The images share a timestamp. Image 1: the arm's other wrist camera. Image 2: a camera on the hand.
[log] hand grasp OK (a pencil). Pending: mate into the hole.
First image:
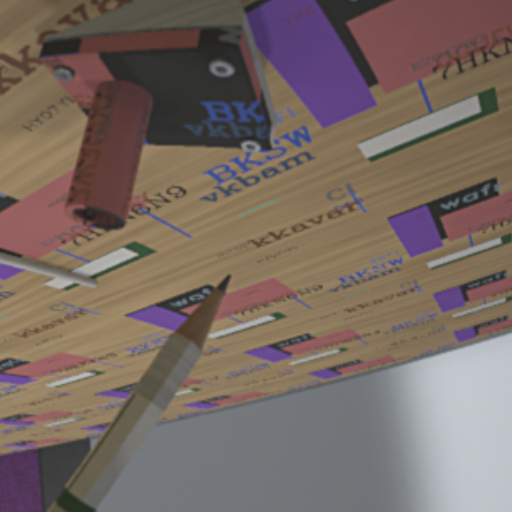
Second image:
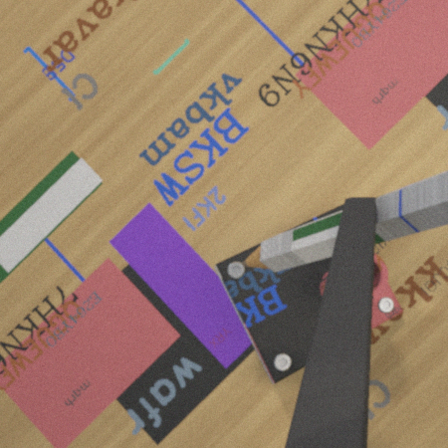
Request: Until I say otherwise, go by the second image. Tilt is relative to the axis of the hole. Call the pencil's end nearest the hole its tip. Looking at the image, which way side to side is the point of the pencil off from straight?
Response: Left
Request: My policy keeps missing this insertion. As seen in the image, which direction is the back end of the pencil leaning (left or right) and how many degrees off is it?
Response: Right, 21 degrees
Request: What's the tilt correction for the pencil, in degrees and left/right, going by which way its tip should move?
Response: 21° right
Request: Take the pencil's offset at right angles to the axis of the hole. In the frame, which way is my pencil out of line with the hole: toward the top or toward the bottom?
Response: top
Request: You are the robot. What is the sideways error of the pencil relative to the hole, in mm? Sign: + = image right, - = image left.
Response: -38.0 mm
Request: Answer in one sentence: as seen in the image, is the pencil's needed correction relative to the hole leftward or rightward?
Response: Its needed correction is rightward.
